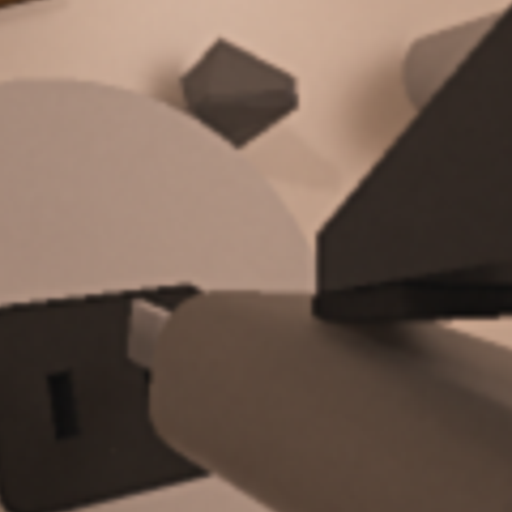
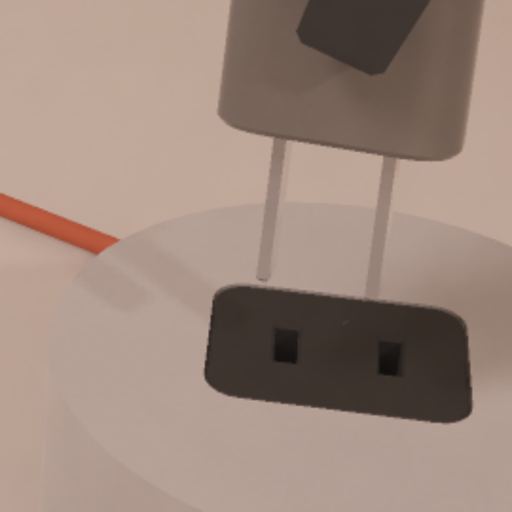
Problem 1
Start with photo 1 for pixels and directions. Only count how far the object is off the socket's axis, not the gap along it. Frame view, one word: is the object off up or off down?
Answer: up

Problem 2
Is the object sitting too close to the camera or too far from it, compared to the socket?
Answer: Too far

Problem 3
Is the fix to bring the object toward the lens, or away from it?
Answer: Toward the lens, 2.0 mm.

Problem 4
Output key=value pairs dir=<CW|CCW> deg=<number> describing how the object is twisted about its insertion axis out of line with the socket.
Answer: dir=CW deg=8

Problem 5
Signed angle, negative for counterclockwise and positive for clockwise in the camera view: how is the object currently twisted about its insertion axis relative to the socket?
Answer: 8°

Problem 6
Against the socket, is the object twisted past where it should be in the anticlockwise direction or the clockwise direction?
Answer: clockwise

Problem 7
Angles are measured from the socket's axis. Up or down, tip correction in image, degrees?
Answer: Down 14°
